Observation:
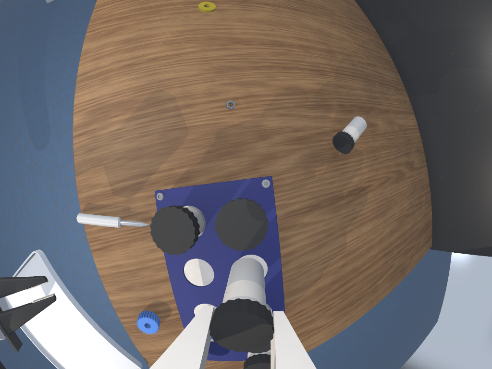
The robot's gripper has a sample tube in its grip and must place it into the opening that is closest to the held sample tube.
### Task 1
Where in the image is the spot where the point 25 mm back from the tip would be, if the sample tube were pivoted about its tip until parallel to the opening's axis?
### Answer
(246, 286)

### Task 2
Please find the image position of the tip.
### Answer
(247, 271)

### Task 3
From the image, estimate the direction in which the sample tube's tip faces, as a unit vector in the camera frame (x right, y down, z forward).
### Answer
[0.05, -0.09, 0.99]

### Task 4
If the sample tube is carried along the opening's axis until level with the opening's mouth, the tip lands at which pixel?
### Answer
(247, 267)

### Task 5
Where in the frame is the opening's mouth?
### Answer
(251, 270)

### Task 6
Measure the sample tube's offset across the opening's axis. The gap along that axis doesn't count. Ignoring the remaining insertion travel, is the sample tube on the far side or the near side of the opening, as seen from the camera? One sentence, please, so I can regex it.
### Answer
It is on the near side.

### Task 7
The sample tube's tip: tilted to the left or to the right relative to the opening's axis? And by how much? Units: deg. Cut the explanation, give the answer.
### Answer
right, 0.5°

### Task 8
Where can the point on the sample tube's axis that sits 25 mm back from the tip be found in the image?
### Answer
(245, 289)

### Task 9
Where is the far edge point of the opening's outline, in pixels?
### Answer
(250, 284)

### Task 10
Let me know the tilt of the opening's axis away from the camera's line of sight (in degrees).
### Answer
23.3°

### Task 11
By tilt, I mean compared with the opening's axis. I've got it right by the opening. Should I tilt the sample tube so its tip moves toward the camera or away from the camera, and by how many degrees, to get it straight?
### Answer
Tip away from the camera, 6.8°

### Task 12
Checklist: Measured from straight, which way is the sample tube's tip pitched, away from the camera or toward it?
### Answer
The tip is pitched 6.8° toward the camera.

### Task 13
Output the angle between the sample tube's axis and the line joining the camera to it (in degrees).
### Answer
30.6°

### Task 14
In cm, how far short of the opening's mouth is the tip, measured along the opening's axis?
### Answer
0.7 cm
